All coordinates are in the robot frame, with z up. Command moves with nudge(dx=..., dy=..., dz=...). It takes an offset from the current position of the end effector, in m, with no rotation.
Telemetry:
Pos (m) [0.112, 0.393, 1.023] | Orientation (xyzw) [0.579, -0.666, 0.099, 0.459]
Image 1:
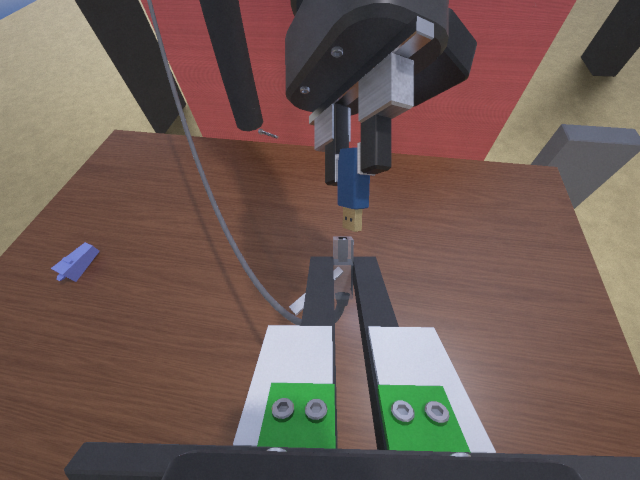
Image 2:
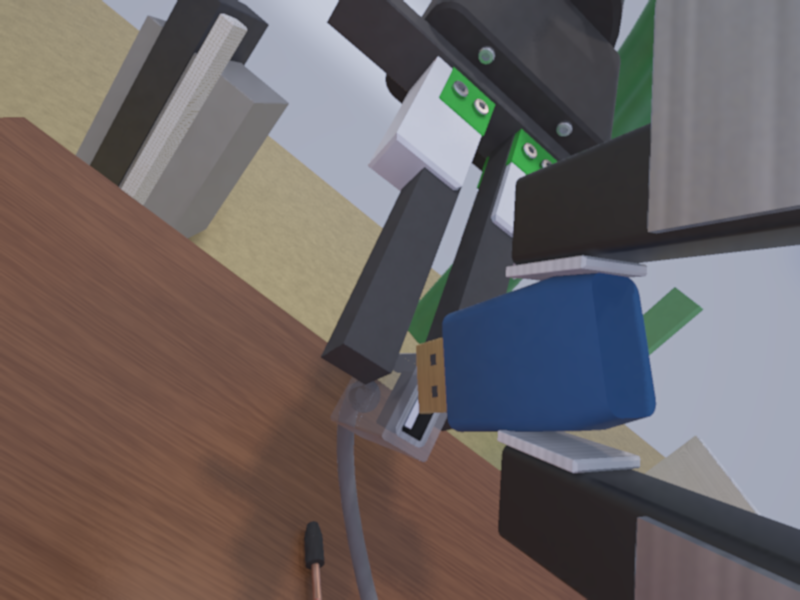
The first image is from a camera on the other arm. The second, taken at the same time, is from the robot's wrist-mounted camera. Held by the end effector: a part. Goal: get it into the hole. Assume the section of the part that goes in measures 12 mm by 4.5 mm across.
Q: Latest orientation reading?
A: [0.579, -0.666, 0.099, 0.459]
